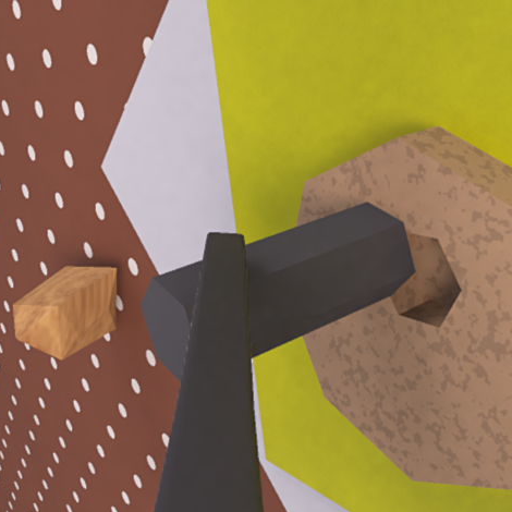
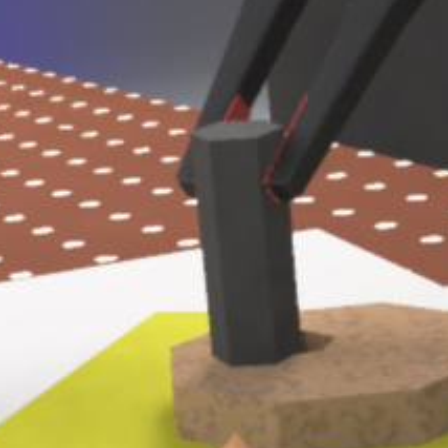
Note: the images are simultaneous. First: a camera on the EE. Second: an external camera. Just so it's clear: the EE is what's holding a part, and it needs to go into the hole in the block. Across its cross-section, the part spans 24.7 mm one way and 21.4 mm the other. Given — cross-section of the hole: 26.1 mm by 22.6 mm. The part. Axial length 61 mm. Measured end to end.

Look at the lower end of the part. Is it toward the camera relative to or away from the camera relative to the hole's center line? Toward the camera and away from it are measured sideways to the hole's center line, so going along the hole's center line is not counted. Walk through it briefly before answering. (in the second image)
The second image: tip at [257, 352], hole at [290, 343]
The first image: tip at [379, 249], hole at [416, 278]
Let g be the gap along the axis, d the offset away from the second image's camera, and s the offset to the right in the second image
s ≈ -9.2 mm
In the second image it looks -1.6 mm out along the axis: 0.96 g + 0.27 d = -1.6
In the first image it looks 5.2 mm out along the axis: 0.71 g - 0.7 d + 0.13 s = 5.2
Solving: g = 0.7 mm, d = -8.4 mm
Answer: Toward
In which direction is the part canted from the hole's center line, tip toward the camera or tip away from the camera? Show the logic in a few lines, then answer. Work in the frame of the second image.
If it were straight, the part would be seen about 74° from end-on
It's seen about 71° from end-on
Its rear end leans 74 - 71 = 3° toward the camera, so its tip points away from the camera
Answer: Away
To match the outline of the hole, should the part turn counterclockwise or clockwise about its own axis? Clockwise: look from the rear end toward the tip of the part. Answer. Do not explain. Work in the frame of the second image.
Counterclockwise
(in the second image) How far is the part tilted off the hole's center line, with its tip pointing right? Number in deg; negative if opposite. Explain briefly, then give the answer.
Tip at [257, 352]
50 mm back along its center line: [240, 171]
If it were straight, that would be at [239, 169]
The difference has a component of 0.4 px right
At about 3.81 px/mm, that's 0.4 / 3.81 = 0.1 mm
Its rear end leans asin(0.1 / 50) = 0° that way
Answer: 0
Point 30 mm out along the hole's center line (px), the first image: [327, 319]
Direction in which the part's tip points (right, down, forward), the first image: [0.81, -0.32, 0.50]
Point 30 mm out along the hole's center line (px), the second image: [280, 236]
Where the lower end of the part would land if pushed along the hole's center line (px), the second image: [257, 355]
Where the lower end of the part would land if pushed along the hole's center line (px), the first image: [381, 248]
